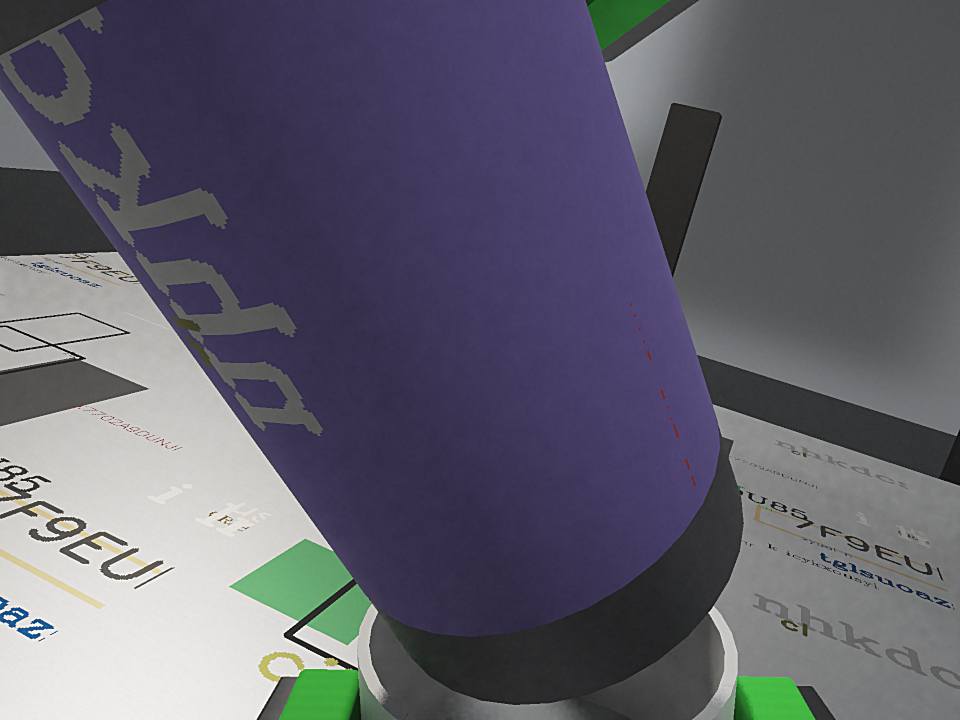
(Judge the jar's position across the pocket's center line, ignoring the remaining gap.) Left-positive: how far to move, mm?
2 mm
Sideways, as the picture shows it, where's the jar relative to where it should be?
Too far right
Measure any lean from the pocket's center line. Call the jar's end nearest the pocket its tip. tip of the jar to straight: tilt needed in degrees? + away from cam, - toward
-19.3°
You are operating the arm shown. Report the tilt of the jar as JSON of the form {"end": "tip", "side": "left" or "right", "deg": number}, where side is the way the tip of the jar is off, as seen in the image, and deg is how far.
{"end": "tip", "side": "right", "deg": 20.2}
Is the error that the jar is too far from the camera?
No
